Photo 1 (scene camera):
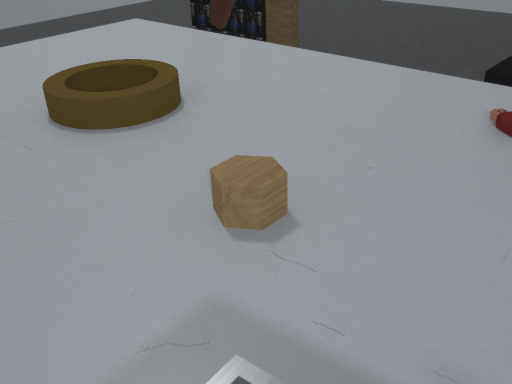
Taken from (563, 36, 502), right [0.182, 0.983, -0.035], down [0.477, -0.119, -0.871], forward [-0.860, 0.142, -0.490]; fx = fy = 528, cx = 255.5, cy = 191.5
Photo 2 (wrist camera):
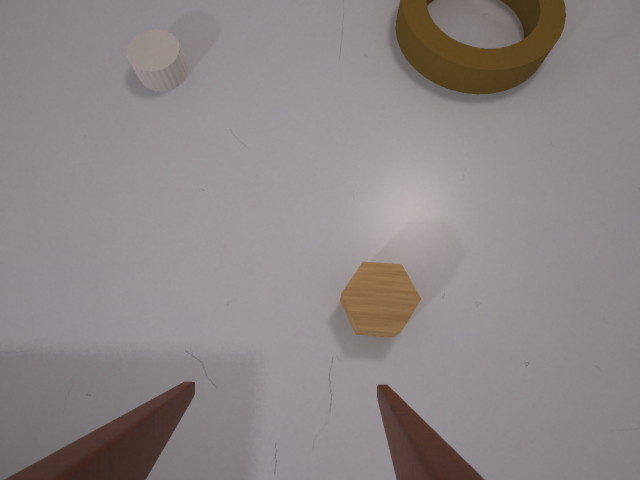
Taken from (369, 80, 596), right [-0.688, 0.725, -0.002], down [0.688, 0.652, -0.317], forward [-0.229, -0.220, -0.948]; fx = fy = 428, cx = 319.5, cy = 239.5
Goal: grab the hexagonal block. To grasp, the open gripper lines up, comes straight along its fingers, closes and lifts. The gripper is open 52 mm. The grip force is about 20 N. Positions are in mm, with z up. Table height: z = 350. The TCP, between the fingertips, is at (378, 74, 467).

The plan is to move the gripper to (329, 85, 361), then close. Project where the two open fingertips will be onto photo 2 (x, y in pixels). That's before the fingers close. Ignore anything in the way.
(330, 332) and (426, 333)

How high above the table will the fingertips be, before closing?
11 mm

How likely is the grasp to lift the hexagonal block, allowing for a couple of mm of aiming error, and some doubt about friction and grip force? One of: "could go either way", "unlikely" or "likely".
could go either way
